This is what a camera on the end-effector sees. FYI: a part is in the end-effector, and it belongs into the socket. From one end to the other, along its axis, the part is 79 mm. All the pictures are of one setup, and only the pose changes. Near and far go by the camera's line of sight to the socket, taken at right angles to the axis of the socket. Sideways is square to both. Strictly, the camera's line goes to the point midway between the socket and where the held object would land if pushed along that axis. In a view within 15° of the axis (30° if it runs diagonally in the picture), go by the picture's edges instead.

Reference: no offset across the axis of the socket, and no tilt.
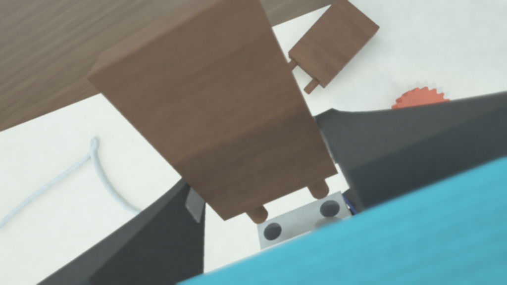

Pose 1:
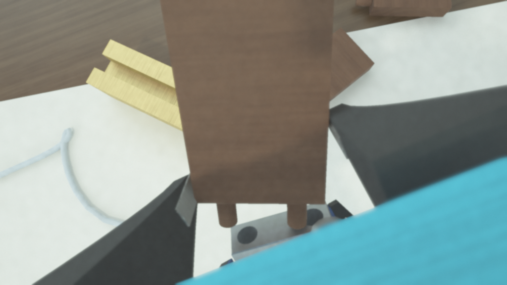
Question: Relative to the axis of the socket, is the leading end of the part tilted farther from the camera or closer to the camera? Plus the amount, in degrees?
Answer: 6 degrees closer
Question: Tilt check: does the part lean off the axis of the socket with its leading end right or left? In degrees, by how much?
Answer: 15 degrees left
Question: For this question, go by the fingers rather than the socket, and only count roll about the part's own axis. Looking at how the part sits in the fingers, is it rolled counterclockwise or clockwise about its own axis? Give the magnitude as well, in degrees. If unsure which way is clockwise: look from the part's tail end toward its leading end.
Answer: 6 degrees clockwise
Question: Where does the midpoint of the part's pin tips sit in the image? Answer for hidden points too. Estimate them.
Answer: [262, 223]
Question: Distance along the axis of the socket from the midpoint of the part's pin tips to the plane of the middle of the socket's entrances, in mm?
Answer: 4 mm

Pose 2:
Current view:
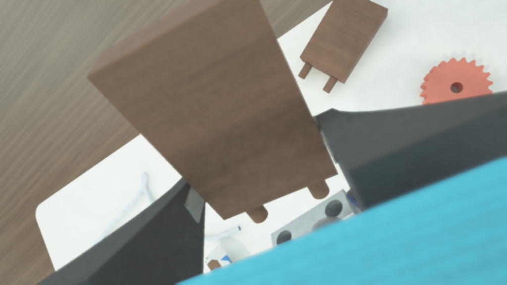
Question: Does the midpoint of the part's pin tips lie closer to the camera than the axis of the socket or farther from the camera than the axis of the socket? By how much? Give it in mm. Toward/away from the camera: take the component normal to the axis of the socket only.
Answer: 1 mm closer
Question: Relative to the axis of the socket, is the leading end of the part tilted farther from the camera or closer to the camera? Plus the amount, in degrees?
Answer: 11 degrees farther
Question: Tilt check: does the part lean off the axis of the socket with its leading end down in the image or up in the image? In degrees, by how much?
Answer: 11 degrees down
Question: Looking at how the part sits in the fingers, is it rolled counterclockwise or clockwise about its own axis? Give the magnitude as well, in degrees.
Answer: 1 degree clockwise
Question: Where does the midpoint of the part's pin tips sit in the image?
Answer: [290, 204]
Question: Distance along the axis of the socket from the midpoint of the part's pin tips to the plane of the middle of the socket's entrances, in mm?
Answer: 15 mm

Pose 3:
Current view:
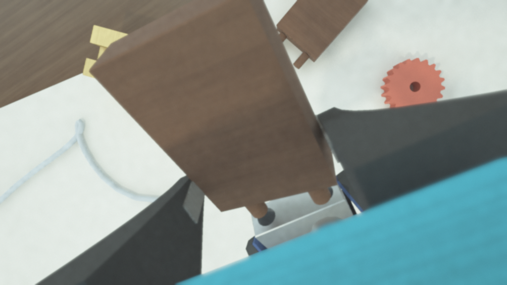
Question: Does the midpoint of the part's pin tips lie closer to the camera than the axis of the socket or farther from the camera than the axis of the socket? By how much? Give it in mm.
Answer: 3 mm closer
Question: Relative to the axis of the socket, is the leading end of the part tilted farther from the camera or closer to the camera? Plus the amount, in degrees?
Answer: 5 degrees closer
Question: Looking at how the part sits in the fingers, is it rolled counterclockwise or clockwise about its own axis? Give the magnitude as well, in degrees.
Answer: 12 degrees clockwise
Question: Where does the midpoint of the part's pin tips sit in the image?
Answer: [290, 204]
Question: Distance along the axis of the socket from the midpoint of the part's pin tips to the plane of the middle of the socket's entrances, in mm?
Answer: 6 mm

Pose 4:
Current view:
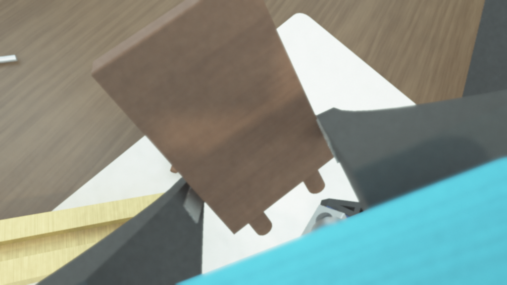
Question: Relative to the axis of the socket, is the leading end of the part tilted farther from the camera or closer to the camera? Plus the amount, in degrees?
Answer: 3 degrees closer
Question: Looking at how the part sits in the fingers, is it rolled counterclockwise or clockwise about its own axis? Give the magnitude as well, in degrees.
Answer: 21 degrees counterclockwise
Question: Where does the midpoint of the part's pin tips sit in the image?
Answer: [291, 207]
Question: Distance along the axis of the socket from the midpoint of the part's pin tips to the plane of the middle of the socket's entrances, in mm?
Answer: 28 mm

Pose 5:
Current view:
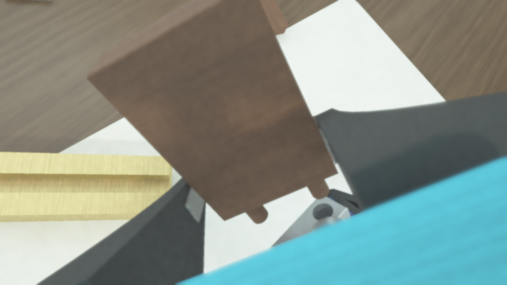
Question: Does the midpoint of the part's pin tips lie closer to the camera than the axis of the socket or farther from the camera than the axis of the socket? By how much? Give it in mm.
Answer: 10 mm farther
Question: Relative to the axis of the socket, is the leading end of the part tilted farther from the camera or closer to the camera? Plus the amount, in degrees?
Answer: 2 degrees farther
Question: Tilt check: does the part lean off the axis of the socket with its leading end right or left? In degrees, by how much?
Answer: 5 degrees right
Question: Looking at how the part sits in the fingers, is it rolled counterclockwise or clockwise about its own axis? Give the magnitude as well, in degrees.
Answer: 0 degrees
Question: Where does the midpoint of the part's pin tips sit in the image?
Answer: [290, 204]
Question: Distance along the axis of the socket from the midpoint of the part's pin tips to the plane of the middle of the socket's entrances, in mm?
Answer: 7 mm

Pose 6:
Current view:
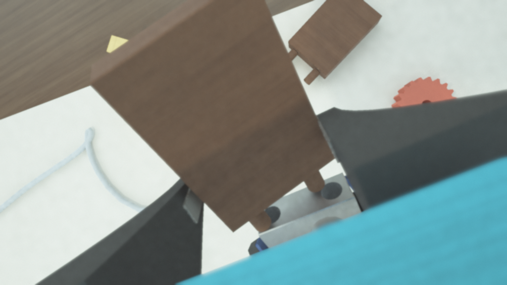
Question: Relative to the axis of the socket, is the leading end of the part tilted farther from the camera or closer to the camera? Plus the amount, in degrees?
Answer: 0 degrees
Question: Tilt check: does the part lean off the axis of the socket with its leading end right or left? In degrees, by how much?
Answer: 1 degree right
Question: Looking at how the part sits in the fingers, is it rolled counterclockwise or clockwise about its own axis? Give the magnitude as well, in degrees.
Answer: 17 degrees counterclockwise
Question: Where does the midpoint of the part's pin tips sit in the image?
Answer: [290, 204]
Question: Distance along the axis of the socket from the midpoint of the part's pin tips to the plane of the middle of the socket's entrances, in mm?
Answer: 2 mm

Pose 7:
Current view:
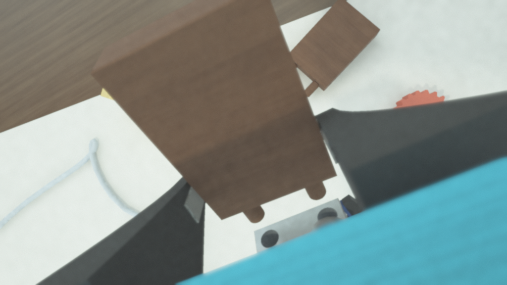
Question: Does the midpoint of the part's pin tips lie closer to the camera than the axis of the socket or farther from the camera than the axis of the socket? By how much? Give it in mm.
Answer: 3 mm farther
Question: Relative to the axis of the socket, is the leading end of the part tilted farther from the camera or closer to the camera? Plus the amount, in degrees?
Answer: 2 degrees farther
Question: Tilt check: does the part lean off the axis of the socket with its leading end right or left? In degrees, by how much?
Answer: 2 degrees left
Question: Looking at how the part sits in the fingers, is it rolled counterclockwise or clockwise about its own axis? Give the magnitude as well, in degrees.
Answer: 0 degrees
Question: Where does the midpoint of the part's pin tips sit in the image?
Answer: [286, 204]
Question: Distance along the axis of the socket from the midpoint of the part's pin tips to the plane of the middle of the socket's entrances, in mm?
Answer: 12 mm
